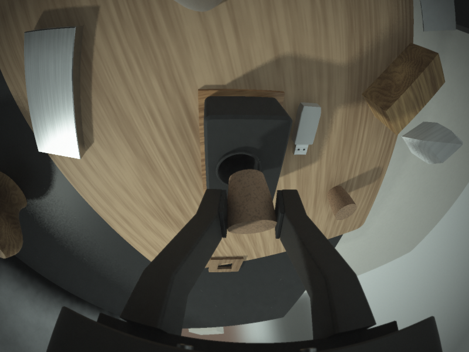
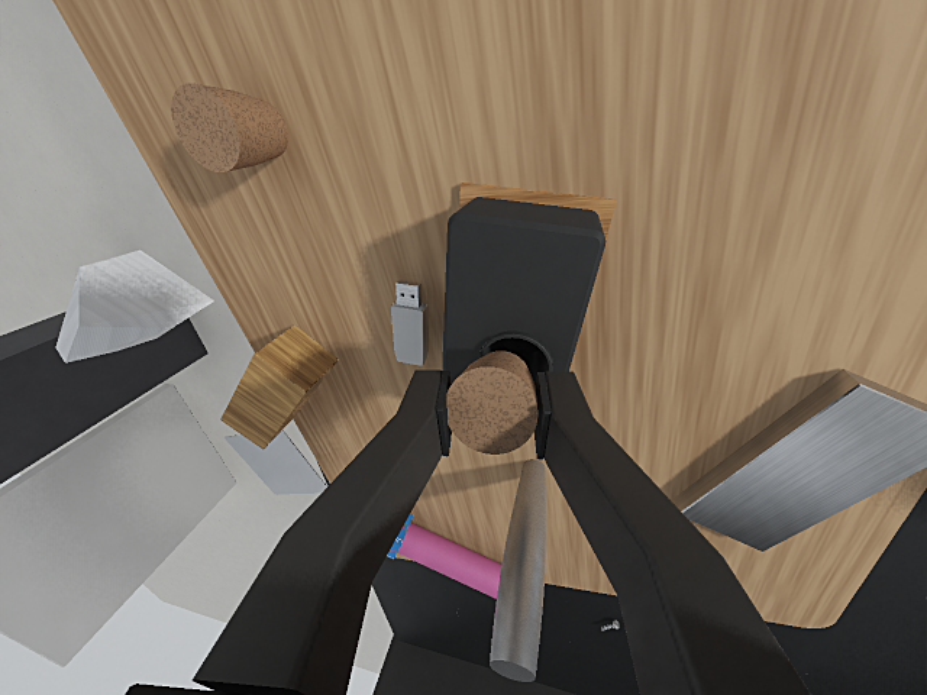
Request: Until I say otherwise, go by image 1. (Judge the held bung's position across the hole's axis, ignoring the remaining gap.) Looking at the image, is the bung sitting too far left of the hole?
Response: No
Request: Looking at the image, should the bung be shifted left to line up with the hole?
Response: Yes
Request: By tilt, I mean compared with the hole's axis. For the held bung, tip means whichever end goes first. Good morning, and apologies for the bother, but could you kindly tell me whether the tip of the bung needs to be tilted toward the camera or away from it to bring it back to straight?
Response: Away
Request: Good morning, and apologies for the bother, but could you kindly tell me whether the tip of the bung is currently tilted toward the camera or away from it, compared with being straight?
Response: Toward
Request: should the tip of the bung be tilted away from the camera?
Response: yes
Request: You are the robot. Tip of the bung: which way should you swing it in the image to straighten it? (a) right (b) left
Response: b
